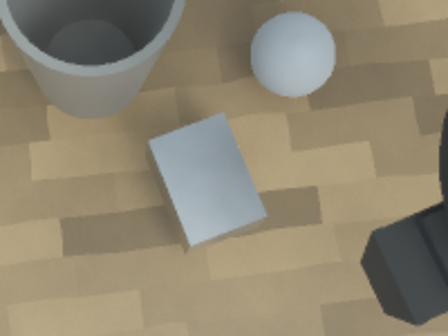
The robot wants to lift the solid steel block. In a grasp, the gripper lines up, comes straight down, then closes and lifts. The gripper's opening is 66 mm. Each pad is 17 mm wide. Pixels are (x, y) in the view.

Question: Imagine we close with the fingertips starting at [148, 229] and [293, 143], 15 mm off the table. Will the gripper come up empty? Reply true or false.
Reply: false
